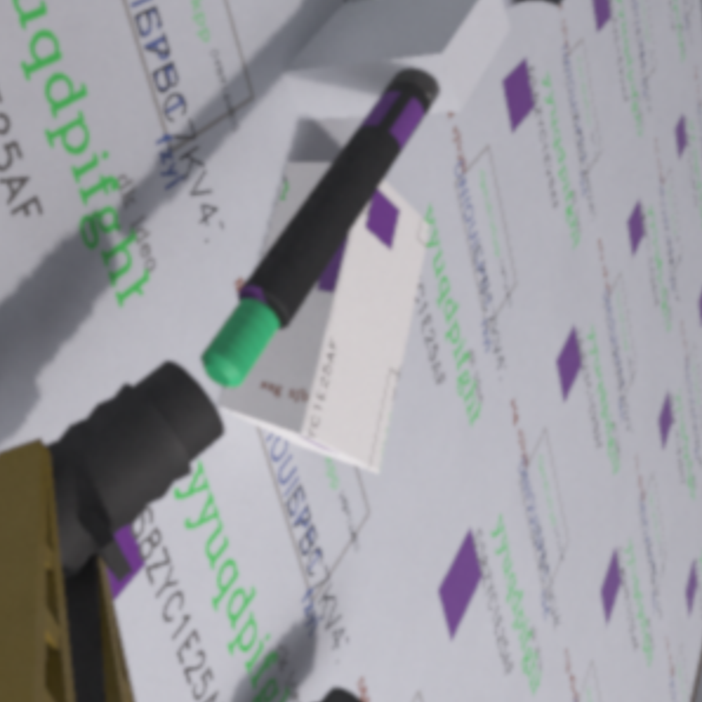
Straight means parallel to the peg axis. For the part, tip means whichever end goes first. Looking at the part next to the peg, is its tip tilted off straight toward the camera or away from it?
Its tip is tilted off toward the camera.
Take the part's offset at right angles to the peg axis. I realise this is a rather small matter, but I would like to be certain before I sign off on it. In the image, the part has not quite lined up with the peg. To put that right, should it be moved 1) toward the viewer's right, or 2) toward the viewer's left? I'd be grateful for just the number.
1
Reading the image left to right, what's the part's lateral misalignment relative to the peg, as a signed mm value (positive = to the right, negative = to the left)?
-1.1 mm
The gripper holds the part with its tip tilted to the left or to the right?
The tip is tilted to the right.
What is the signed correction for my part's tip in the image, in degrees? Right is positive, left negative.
-14°
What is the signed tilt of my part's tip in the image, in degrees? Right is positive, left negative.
14°
